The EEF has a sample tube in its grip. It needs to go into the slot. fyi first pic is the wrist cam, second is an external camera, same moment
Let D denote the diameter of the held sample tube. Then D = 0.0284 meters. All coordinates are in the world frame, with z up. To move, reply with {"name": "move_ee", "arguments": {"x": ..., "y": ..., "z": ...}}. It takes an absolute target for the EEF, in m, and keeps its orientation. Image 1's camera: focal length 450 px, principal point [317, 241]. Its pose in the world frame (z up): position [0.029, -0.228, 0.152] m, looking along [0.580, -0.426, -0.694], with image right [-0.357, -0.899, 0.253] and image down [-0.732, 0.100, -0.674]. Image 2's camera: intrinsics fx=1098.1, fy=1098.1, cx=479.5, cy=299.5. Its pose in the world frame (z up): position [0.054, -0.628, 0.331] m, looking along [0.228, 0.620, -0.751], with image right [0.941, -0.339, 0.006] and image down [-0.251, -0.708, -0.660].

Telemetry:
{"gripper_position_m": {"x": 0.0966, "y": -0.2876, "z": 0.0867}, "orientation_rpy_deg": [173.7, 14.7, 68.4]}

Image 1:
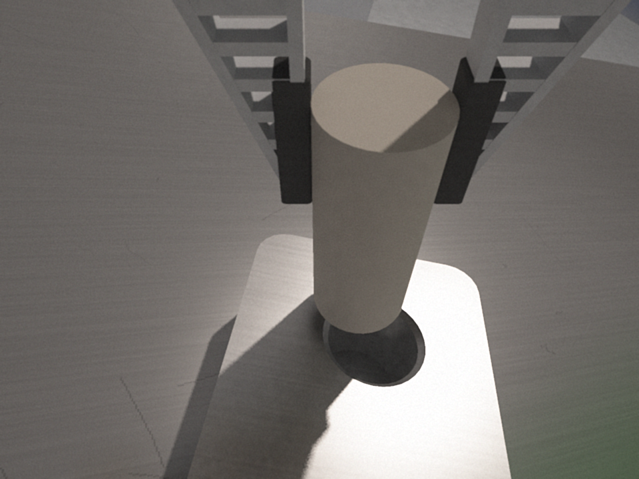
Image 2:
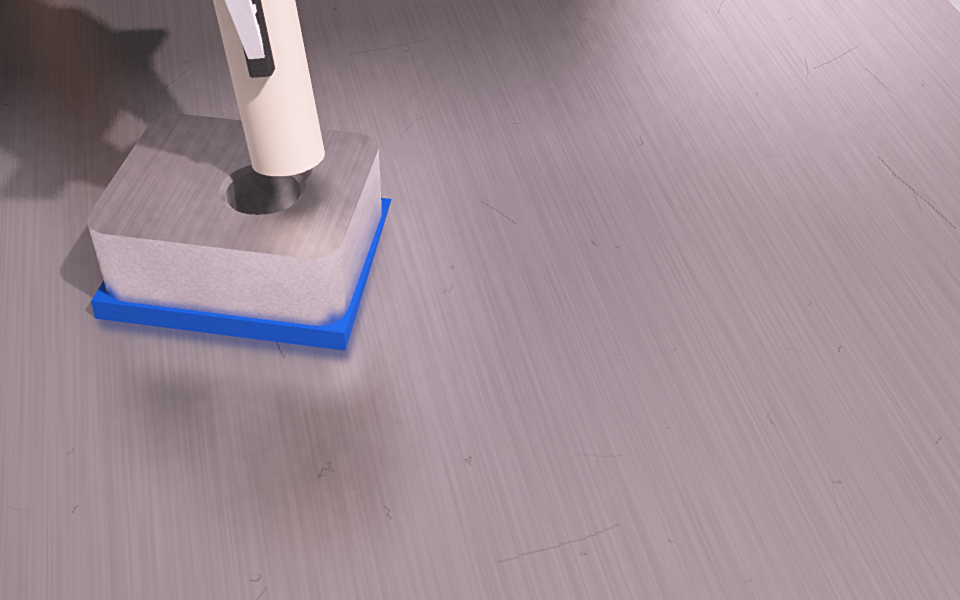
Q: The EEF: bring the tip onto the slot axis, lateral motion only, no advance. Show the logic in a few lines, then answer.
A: Now at {"x": 0.0966, "y": -0.2876, "z": 0.0867}
Move by {"x": -0.0118, "y": -0.0023, "z": 0.0008}
x: 0.0966 - 0.0118 = 0.0848
y: -0.2876 - 0.0023 = -0.2899
z: 0.0867 + 0.0008 = 0.0875
Final answer: {"name": "move_ee", "arguments": {"x": 0.0848, "y": -0.2899, "z": 0.0875}}
